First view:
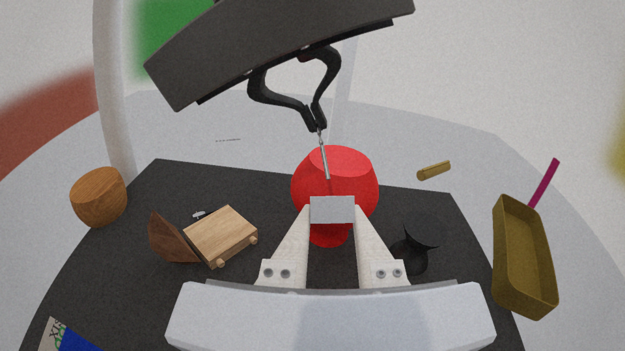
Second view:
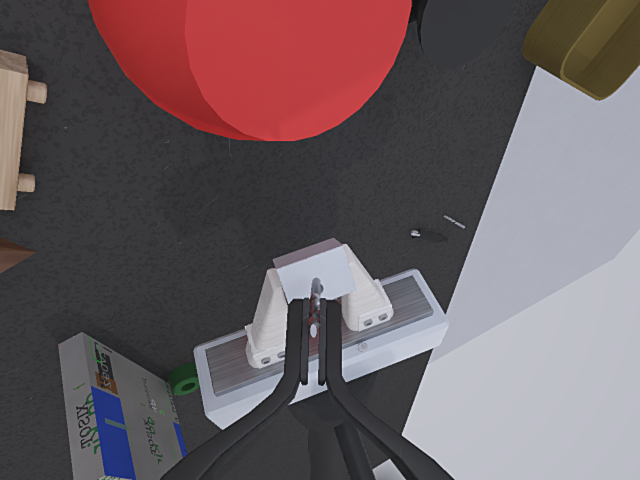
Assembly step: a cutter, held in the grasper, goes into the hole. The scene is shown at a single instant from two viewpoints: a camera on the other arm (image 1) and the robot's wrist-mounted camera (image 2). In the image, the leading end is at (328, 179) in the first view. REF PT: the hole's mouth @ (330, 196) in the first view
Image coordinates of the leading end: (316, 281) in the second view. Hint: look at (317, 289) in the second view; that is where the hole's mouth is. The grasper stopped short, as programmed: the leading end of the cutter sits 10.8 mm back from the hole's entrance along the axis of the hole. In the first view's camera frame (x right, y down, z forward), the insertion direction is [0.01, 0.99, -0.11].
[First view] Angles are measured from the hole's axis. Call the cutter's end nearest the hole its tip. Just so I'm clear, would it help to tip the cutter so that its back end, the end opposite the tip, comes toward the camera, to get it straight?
Yes
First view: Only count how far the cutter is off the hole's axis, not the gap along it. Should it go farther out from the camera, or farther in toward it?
Farther in toward the camera, 7 mm.
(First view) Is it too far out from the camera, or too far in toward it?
Too far out from the camera, 7 mm.
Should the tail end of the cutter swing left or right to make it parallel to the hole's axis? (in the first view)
right
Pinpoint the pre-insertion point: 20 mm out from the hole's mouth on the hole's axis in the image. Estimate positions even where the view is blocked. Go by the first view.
(329, 163)
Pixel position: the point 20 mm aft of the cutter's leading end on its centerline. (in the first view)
(322, 150)
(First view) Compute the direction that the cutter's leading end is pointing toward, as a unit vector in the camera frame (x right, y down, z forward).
[0.17, 0.96, -0.24]
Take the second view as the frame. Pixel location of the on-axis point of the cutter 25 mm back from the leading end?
(315, 299)
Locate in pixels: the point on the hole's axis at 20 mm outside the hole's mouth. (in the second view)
(329, 307)
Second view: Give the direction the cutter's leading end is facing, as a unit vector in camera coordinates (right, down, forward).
[0.00, -0.10, 0.99]
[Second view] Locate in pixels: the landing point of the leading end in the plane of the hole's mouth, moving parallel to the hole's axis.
(310, 273)
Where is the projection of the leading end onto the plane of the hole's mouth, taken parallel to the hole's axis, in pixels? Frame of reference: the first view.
(328, 196)
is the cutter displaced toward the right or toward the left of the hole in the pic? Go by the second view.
toward the left
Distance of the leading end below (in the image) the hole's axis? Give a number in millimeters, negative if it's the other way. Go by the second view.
-6
